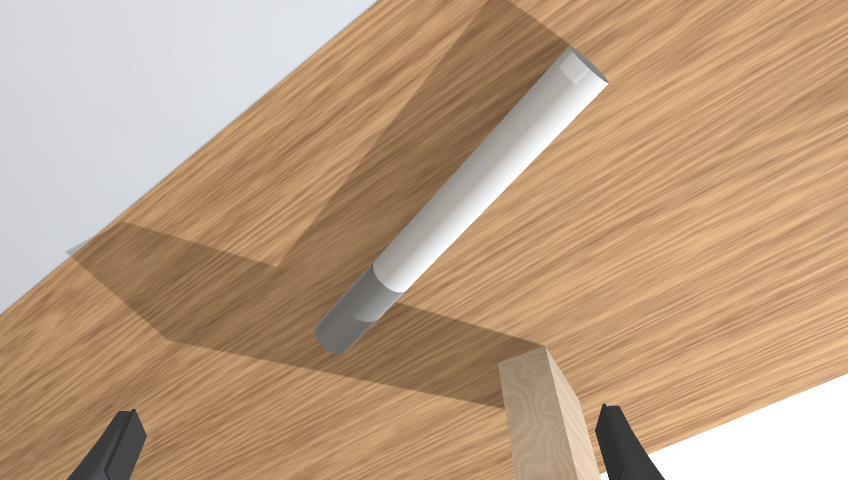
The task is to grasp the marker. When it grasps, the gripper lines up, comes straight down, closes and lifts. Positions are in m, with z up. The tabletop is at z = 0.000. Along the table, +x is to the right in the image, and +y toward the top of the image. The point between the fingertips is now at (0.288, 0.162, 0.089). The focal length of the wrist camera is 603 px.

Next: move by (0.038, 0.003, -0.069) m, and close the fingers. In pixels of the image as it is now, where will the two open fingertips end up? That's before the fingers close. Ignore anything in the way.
(331, 239) and (661, 237)

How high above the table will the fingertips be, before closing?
0.021 m

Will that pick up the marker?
No
